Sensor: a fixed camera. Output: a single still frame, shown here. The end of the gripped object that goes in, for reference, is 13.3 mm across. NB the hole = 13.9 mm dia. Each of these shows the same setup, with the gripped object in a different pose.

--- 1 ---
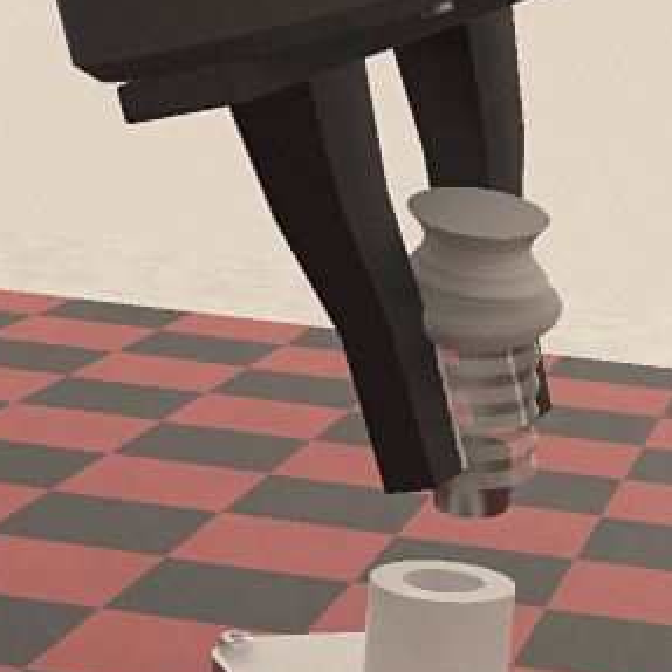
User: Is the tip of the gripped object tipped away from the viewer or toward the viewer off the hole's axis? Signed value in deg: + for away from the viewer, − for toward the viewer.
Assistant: 8.1
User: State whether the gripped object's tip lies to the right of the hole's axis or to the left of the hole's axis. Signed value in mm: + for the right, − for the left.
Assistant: 3.8
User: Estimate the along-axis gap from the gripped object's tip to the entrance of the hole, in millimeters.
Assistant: 9.9

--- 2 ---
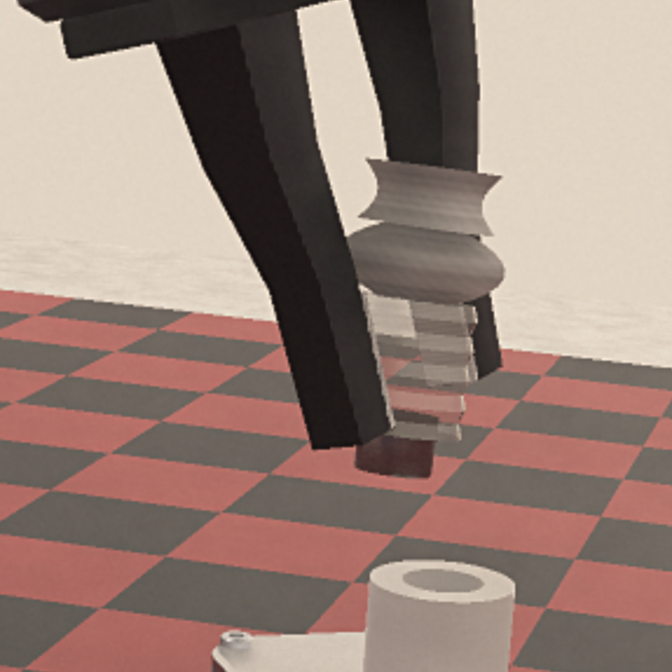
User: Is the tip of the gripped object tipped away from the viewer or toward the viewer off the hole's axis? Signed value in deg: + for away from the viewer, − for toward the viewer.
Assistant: -7.1
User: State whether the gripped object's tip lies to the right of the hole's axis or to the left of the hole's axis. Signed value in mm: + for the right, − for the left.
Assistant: -10.0
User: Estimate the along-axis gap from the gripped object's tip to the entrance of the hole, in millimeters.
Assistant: 15.1

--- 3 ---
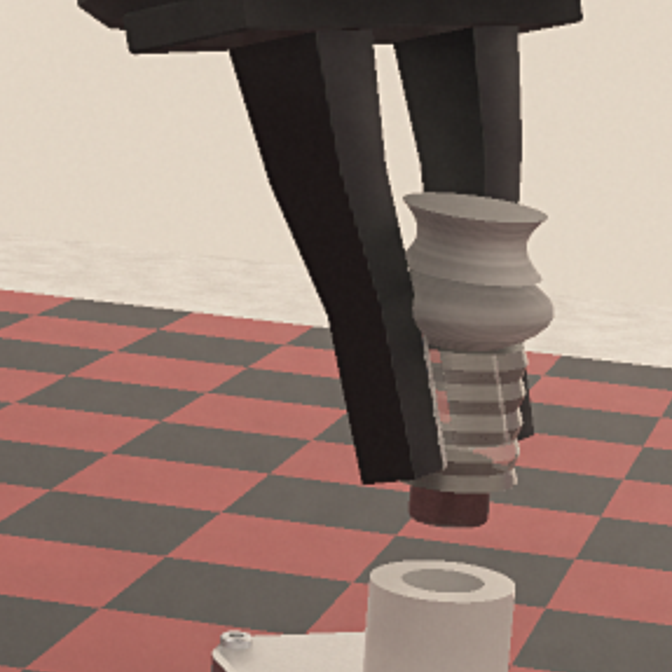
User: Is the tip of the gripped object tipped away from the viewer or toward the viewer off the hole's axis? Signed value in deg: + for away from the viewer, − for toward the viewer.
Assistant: 0.0
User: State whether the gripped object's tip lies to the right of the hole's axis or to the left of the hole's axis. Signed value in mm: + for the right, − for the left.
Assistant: 0.0
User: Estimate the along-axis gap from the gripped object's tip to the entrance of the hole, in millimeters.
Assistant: 10.8

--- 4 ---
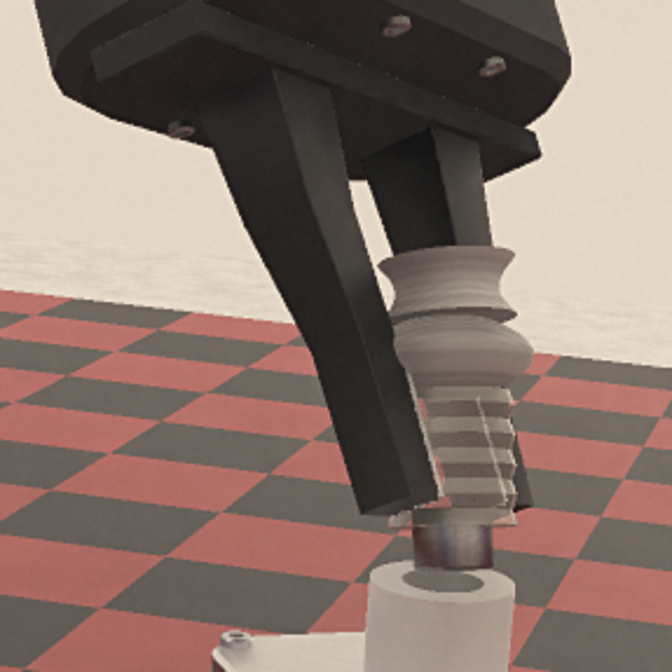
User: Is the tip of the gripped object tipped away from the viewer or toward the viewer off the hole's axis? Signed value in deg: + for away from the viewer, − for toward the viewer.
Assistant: -17.5
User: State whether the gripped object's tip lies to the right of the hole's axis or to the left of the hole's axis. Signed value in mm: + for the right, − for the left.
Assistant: 1.6
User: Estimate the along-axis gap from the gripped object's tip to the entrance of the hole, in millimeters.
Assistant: 2.2

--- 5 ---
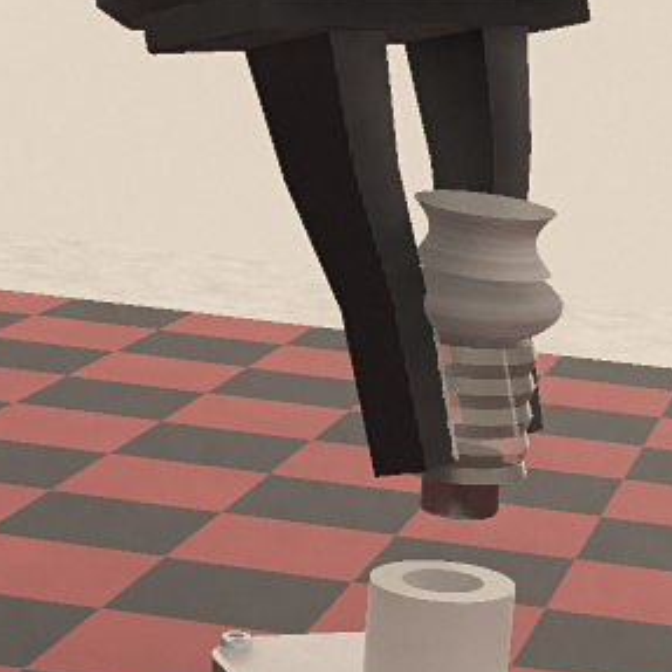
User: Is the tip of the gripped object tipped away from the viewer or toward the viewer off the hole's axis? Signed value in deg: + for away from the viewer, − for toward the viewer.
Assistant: 0.0
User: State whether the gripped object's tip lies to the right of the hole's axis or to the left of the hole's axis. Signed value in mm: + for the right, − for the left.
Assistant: 1.7
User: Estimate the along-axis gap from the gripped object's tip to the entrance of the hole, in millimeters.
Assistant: 10.5

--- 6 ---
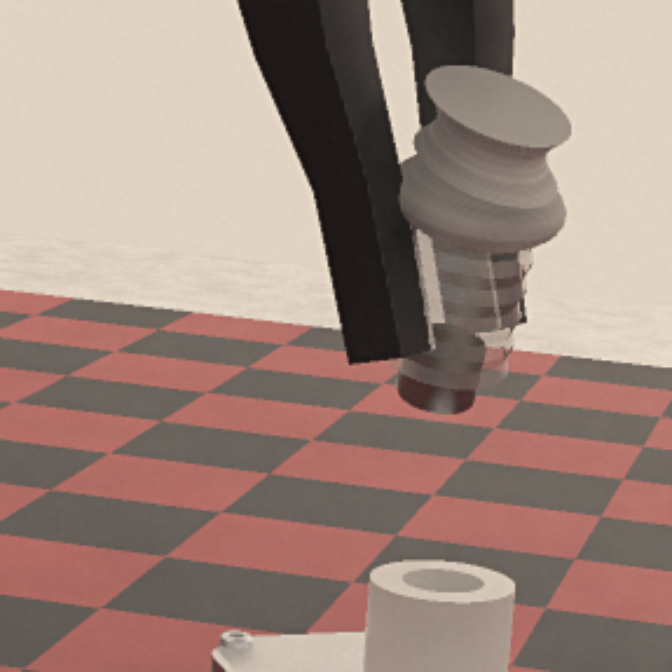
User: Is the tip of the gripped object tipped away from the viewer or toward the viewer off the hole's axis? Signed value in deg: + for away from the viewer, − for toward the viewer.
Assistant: 15.2
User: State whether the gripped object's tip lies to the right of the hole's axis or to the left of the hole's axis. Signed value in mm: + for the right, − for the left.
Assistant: -3.8
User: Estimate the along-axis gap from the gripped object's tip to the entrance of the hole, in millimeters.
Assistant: 30.4

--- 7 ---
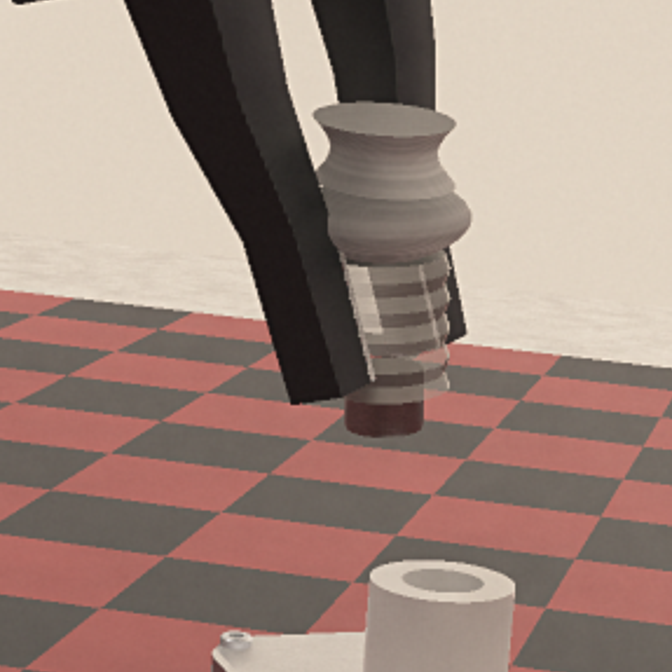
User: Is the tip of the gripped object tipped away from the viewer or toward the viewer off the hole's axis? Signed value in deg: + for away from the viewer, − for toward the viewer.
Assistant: 4.7
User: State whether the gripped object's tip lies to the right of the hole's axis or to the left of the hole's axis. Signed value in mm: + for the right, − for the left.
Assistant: -11.9
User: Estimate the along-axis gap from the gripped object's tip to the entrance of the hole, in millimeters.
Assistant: 23.8

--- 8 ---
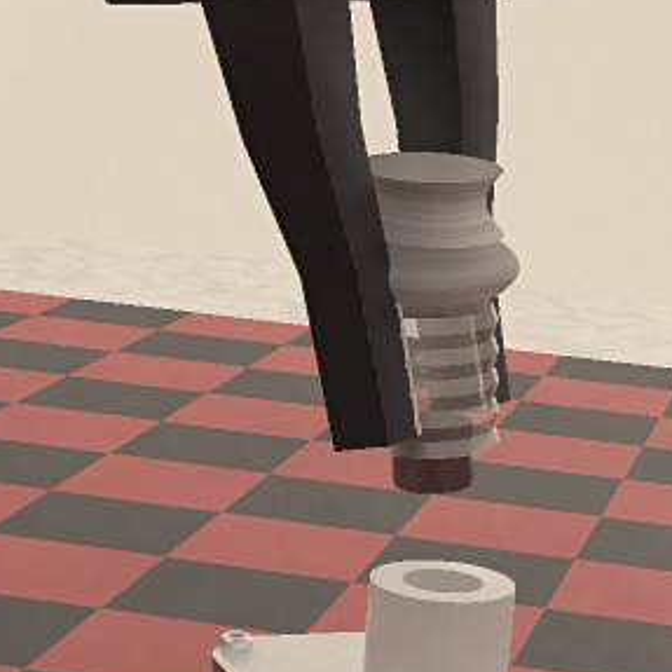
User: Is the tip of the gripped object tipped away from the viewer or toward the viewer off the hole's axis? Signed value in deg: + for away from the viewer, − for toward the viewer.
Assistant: 2.9
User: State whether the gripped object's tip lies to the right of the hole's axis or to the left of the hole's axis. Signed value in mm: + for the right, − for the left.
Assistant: -3.0
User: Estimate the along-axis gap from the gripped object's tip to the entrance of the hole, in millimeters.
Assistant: 17.8
